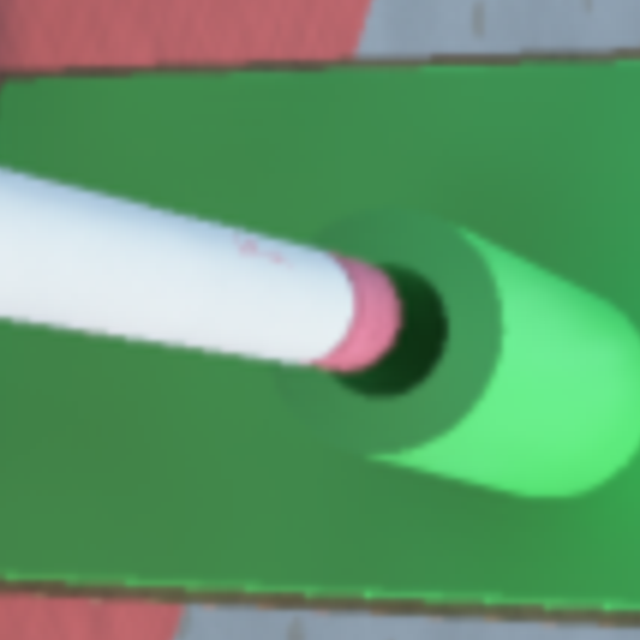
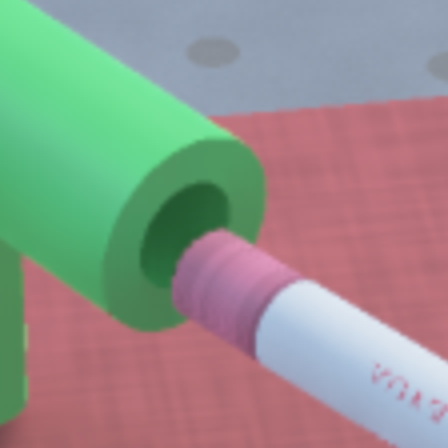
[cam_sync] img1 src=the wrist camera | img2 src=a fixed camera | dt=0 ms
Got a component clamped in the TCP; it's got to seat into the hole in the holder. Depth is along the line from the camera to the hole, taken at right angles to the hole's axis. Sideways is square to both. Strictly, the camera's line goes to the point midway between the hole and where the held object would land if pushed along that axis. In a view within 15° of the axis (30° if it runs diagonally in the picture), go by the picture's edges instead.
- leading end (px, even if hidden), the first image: (349, 315)
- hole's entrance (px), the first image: (382, 331)
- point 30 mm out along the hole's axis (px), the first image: (268, 288)
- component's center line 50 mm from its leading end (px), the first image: (133, 271)
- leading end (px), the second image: (199, 269)
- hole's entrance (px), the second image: (185, 235)
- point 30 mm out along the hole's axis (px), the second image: (378, 366)
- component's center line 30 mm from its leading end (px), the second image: (405, 395)
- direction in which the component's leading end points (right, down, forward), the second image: [-0.66, -0.40, 0.64]
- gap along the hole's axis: 3.5 mm
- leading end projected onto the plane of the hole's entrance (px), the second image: (178, 255)
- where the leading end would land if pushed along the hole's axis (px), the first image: (361, 320)
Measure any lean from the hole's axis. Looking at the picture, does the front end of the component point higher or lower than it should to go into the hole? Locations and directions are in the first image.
higher
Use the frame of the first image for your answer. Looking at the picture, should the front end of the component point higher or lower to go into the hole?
lower
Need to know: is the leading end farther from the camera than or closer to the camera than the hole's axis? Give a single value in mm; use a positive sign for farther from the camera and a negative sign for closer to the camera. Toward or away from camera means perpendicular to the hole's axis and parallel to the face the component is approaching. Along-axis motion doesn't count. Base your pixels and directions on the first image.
+2.3
